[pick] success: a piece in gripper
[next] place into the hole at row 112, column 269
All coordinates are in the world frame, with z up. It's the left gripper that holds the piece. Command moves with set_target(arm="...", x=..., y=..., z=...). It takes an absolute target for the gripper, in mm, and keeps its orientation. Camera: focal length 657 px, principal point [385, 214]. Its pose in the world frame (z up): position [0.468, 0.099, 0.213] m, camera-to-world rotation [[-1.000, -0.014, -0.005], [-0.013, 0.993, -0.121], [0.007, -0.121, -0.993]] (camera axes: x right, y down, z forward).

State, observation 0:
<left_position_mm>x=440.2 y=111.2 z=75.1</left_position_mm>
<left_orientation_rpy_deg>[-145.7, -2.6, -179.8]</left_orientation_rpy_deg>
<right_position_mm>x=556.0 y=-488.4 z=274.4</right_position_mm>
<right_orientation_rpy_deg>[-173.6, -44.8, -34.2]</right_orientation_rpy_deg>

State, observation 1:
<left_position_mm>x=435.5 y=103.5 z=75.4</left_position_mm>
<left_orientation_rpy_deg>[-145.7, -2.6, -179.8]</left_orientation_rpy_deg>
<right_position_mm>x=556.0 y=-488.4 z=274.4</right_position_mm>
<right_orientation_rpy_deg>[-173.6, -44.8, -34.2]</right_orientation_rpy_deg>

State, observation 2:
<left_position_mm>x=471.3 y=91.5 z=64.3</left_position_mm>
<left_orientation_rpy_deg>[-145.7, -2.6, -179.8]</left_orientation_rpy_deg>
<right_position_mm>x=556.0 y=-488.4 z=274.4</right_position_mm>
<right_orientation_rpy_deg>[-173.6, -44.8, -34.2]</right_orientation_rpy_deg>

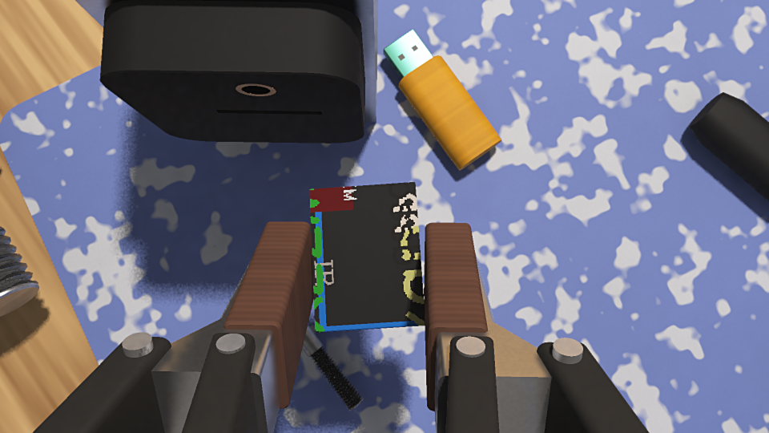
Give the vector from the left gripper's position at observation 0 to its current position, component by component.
x=31.1 y=-19.7 z=-10.8
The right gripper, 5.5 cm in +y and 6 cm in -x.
set_target(arm="right", x=496.0, y=-433.4, z=274.4)
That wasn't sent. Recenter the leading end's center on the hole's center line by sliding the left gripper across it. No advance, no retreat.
set_target(arm="left", x=493.5, y=91.5, z=61.6)
